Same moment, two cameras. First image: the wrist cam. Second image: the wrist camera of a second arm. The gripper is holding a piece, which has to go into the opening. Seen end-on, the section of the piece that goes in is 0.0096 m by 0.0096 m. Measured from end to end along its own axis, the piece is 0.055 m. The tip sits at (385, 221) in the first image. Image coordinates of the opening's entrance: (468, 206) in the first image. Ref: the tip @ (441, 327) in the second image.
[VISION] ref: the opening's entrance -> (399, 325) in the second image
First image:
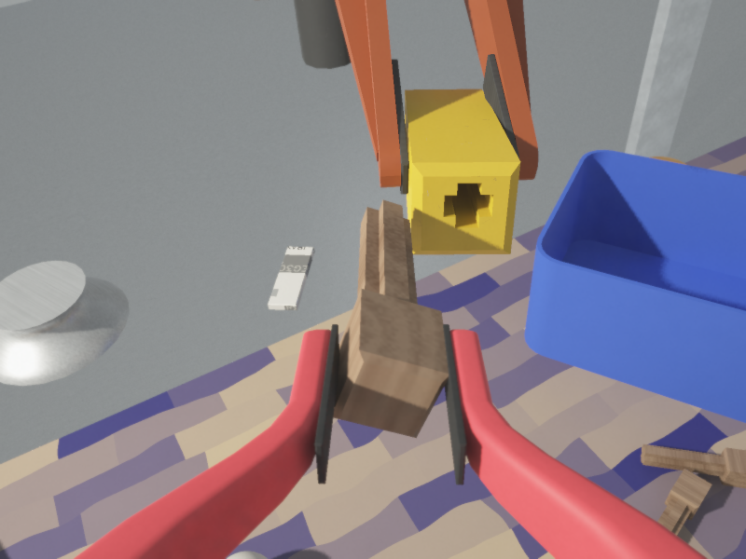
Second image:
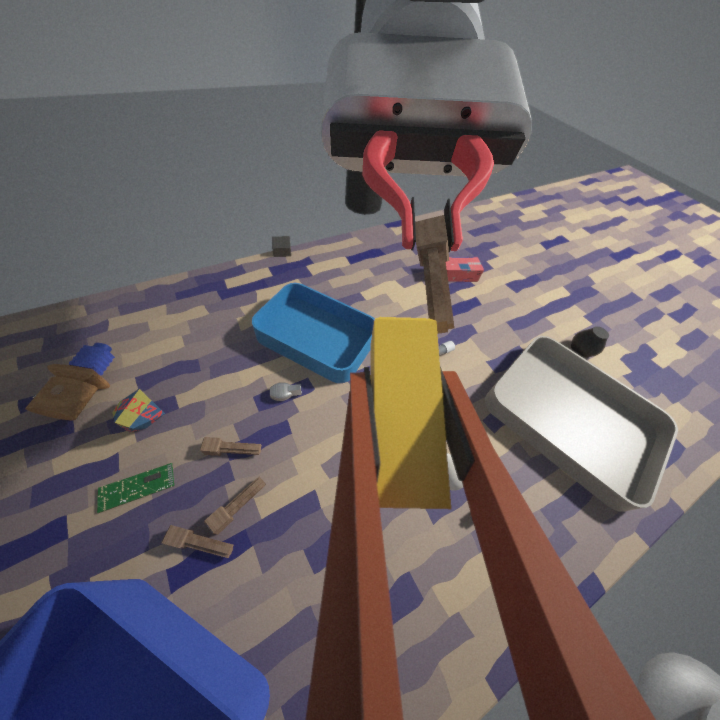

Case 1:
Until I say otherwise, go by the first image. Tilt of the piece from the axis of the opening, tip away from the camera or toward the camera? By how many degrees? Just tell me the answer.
3° toward
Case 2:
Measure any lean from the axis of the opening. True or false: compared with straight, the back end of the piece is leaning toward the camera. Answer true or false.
false
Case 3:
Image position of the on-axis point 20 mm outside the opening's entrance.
(480, 249)
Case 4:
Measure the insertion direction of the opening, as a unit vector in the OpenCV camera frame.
[0.02, -0.51, 0.86]
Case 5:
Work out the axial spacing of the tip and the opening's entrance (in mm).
1.3
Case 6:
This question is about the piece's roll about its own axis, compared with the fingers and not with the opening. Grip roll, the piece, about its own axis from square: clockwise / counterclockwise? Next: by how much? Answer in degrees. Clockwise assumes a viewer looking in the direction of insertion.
20° clockwise
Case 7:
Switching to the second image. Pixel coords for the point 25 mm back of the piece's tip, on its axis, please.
(436, 277)
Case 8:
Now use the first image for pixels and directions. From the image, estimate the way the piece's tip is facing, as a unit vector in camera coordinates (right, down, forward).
[0.01, -0.54, 0.84]
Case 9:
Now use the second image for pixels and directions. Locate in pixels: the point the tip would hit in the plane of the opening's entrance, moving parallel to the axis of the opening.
(442, 330)
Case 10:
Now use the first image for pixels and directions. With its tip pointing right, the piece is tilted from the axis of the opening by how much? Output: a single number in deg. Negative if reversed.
0
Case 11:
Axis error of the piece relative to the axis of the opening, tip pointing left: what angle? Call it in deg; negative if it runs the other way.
0
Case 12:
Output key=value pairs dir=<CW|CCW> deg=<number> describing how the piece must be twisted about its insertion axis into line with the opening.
dir=CCW deg=20
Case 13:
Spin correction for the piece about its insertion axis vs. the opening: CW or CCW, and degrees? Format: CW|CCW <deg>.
CCW 20
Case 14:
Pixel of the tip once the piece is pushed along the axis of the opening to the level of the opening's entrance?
(385, 219)
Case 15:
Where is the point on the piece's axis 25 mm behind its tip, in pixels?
(386, 286)
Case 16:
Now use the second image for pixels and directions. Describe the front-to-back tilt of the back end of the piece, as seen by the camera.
Leaning away from the camera
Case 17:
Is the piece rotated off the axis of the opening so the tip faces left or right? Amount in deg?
1° right
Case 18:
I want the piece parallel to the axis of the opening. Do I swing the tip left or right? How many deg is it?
1° left
